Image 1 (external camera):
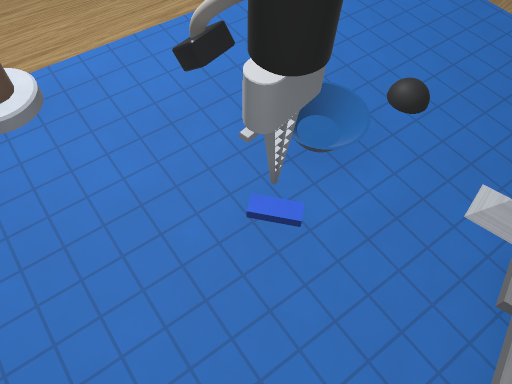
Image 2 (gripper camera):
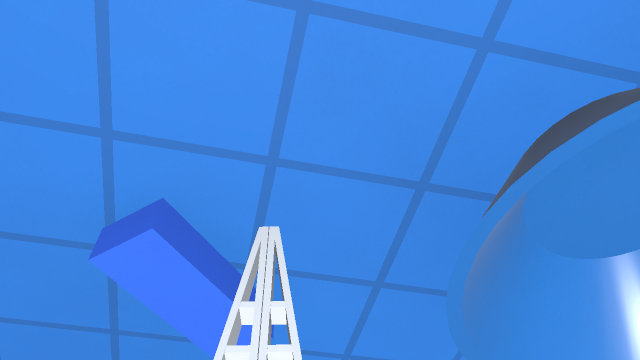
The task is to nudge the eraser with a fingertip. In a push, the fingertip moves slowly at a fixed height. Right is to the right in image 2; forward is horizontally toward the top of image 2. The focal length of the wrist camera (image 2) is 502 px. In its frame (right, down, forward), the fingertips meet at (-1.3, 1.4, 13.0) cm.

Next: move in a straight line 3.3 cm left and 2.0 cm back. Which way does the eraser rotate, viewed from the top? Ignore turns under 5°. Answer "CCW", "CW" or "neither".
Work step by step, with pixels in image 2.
The push goes from (269, 233) to (155, 286).
In image 2, it goes mostly left.
The center of mass is at (191, 286).
The push's line passes above the center of mass.
Pushing left, above the center of mass, turns it counterclockwise.
Answer: CCW

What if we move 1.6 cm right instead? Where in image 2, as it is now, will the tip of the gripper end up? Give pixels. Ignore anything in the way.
(332, 232)

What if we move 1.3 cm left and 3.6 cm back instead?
(234, 320)
